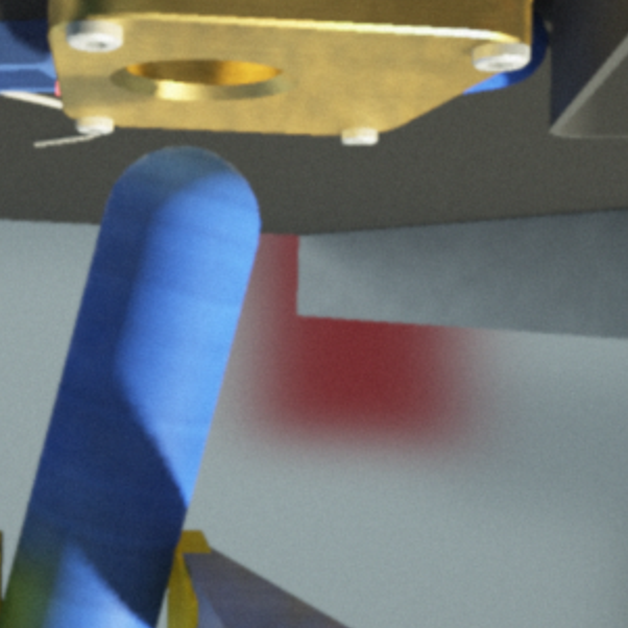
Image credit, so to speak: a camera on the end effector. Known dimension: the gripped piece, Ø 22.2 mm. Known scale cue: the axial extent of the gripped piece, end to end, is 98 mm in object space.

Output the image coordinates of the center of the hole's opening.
(203, 82)
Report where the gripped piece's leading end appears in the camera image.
(200, 150)
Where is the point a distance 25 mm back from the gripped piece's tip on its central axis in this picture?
(156, 320)
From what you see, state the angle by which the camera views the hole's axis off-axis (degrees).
78°
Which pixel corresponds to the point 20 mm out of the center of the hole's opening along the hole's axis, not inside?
(200, 222)
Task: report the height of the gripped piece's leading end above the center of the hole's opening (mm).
9.8 mm
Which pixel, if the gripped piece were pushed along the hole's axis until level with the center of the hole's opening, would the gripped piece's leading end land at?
(202, 82)
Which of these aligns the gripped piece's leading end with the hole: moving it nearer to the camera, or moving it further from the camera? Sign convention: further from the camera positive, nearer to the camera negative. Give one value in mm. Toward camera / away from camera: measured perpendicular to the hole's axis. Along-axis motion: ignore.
0.0
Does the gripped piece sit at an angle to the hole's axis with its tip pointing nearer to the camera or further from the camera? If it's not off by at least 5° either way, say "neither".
neither
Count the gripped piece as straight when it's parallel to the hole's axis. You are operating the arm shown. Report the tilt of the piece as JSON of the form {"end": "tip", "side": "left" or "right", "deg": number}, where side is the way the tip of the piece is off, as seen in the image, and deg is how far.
{"end": "tip", "side": "right", "deg": 13}
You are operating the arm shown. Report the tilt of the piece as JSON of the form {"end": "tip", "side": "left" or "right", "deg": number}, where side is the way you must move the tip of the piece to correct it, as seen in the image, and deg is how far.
{"end": "tip", "side": "left", "deg": 13}
